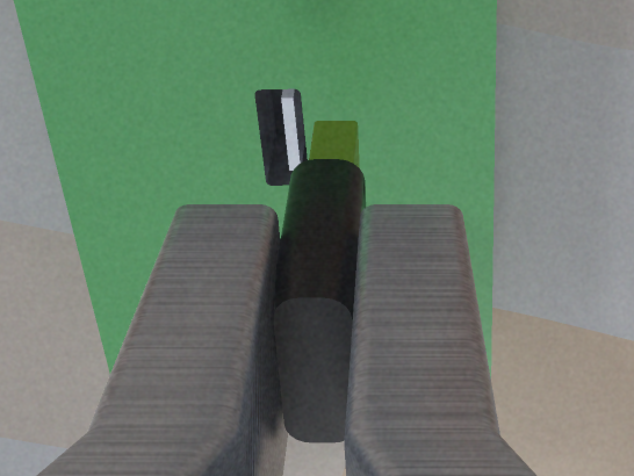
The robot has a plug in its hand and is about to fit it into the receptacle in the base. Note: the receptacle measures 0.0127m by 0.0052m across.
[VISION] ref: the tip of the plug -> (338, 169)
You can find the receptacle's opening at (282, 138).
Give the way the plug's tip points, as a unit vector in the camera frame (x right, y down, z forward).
[0.00, -0.63, 0.77]
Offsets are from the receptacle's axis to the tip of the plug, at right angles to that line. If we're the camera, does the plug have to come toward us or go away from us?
away from us
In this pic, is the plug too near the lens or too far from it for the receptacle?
Too near
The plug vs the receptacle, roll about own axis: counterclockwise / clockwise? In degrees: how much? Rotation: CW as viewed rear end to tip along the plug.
1 deg clockwise
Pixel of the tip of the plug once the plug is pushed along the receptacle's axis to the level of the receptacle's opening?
(344, 115)
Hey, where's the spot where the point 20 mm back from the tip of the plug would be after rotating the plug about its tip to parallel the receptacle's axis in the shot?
(326, 284)
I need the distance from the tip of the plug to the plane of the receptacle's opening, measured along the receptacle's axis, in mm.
11.5
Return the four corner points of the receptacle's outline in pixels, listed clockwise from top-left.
(254, 89), (300, 88), (310, 184), (266, 185)
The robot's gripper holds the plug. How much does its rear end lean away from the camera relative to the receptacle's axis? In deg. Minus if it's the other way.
0
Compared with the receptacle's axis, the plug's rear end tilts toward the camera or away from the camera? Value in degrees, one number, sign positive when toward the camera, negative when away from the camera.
0
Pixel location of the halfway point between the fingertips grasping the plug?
(325, 305)
